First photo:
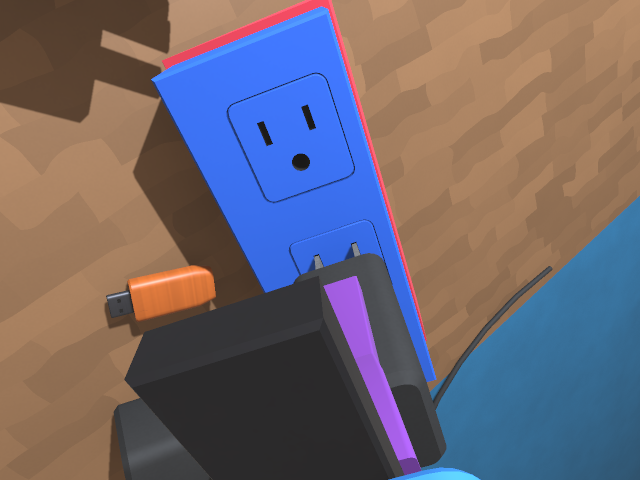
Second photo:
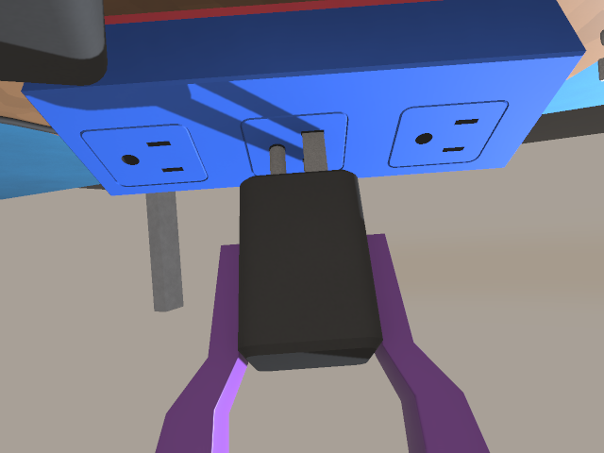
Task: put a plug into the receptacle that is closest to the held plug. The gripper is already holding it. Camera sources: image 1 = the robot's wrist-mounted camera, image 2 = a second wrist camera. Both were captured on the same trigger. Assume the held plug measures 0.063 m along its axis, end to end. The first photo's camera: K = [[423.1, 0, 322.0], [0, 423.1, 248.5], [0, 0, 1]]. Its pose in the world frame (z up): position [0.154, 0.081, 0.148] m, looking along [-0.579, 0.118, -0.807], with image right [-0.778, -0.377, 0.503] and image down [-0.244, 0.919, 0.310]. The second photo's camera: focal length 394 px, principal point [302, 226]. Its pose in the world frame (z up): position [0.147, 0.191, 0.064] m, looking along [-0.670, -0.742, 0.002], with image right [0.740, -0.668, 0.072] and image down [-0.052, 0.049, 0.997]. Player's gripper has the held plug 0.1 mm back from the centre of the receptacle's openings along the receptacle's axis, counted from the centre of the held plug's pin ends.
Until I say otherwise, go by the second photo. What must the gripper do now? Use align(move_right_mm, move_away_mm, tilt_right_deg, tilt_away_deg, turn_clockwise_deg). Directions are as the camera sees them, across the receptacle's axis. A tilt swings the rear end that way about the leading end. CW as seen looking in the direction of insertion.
align(0.0, -0.1, 0, 0, 0)

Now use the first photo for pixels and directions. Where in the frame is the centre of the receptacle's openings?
[342, 269]

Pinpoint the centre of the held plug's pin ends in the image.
[342, 269]

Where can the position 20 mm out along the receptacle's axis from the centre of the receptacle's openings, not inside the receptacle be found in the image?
[349, 307]

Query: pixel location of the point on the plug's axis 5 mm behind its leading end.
[344, 277]

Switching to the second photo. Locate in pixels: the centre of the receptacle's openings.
[296, 148]

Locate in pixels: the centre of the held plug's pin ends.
[296, 148]

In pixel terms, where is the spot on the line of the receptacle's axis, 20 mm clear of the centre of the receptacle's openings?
[300, 203]

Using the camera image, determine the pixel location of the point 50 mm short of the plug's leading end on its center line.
[307, 307]

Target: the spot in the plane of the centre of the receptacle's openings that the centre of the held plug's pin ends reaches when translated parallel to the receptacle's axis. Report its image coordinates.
[296, 148]

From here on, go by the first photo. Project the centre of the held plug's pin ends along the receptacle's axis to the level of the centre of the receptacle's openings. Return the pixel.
[342, 269]

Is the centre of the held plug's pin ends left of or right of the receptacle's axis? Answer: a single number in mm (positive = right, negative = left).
0.1
